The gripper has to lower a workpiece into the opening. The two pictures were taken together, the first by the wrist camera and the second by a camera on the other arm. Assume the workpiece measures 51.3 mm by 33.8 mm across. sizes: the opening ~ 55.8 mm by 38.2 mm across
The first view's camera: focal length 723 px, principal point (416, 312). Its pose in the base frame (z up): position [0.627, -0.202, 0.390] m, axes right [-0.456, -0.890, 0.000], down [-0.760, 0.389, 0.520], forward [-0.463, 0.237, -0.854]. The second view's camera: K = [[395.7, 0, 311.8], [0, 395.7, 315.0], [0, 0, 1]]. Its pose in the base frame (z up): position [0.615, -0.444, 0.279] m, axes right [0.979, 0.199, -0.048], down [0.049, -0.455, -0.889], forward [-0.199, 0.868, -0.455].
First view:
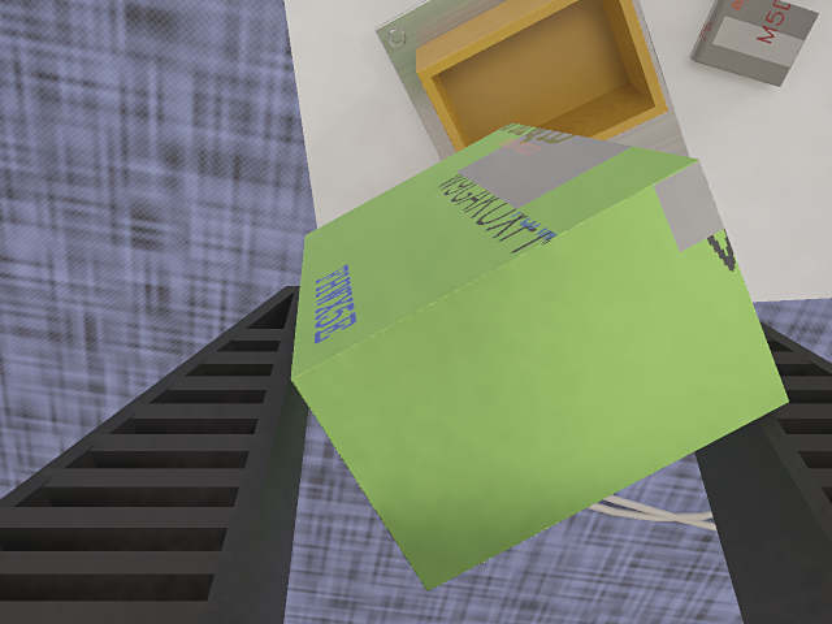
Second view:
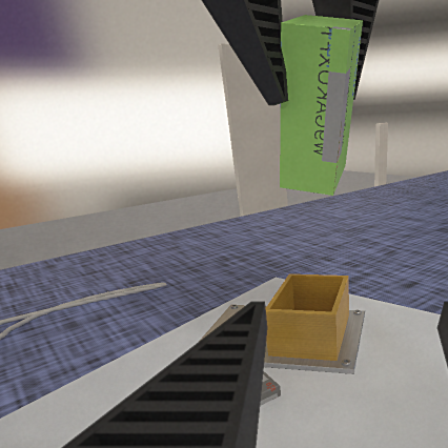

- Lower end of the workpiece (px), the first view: (442, 245)
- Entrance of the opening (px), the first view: (544, 92)
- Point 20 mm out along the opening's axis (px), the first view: (555, 111)
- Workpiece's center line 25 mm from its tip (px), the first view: (462, 272)
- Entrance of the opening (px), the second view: (309, 291)
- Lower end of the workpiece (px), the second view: (314, 176)
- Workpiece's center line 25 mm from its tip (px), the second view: (317, 136)
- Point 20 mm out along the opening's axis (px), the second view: (307, 262)
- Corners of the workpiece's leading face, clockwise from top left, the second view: (299, 159), (345, 165), (333, 195), (279, 187)
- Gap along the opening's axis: 67.9 mm
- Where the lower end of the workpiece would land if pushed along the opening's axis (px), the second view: (318, 272)
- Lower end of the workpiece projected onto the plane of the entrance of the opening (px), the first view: (435, 147)
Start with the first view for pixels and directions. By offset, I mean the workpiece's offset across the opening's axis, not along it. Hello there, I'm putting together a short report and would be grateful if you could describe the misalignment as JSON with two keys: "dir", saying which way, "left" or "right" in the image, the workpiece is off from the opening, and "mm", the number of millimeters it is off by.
{"dir": "left", "mm": 35.6}
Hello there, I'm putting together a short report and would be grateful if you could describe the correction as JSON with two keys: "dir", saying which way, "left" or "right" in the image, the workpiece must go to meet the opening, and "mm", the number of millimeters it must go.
{"dir": "right", "mm": 35.6}
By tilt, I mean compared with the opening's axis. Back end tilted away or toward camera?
toward
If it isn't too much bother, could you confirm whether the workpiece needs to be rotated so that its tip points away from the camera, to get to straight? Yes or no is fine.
No
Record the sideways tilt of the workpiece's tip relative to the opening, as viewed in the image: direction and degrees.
Left, 11°
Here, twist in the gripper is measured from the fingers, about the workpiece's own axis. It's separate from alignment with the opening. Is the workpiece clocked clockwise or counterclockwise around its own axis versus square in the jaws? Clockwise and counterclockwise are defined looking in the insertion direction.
Counterclockwise
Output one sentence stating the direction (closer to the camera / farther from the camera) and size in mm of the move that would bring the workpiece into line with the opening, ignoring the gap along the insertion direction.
Move it 5.6 mm closer to the camera.
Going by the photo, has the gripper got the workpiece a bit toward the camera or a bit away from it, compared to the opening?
A bit away from the camera, 5.6 mm.
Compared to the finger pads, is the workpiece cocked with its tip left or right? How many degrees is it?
7 degrees left
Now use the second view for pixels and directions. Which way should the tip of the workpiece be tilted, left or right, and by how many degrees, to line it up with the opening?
Right, 6 degrees
